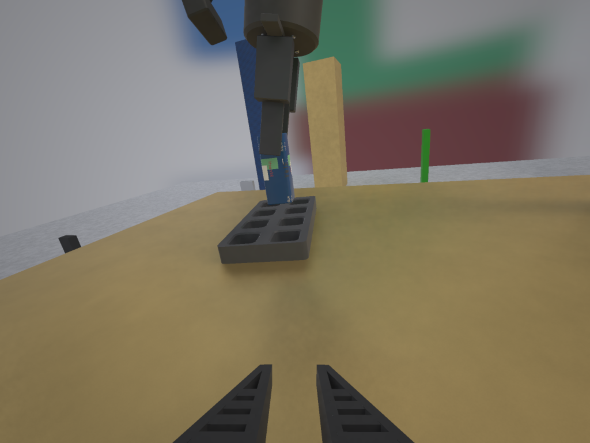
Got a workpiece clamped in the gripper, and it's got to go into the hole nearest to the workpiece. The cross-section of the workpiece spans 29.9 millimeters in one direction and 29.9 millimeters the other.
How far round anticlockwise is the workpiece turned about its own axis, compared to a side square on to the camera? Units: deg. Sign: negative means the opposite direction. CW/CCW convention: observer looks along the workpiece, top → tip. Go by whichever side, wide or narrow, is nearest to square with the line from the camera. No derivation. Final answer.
-12
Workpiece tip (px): (281, 200)
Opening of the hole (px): (285, 235)
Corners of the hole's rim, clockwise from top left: (274, 230), (300, 229), (297, 239), (269, 241)
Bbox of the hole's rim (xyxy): [269, 229, 300, 241]
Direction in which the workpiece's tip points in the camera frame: [0.12, 0.94, 0.32]
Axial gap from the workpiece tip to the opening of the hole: 44.7 mm
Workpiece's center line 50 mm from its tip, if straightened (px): (275, 159)
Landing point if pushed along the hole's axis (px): (286, 234)
